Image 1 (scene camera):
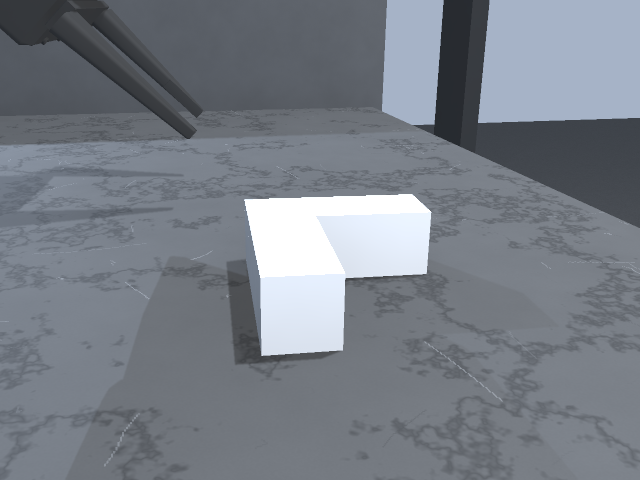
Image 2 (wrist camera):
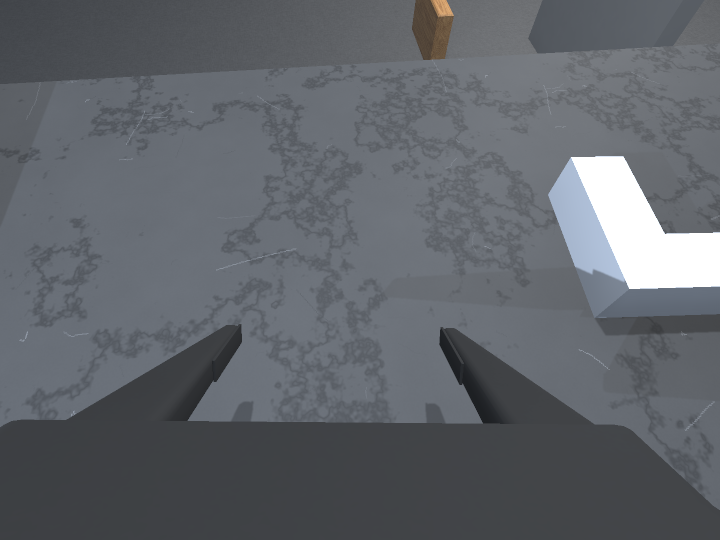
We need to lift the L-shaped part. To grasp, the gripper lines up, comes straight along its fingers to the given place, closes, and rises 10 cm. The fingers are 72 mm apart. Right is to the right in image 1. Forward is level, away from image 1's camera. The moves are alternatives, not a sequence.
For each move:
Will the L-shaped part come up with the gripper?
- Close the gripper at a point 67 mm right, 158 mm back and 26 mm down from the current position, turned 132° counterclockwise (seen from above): No
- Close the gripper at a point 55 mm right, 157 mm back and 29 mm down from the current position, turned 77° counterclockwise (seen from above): Yes
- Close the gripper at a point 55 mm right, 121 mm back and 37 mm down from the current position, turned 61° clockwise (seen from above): No
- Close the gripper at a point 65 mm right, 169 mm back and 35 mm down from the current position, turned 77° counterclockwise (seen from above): Yes
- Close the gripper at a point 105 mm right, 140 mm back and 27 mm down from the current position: Yes
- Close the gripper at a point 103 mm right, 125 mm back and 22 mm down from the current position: Yes
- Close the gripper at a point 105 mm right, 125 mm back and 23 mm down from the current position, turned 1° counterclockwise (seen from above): Yes
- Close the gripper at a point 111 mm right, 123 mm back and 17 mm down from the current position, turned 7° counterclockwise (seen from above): Yes
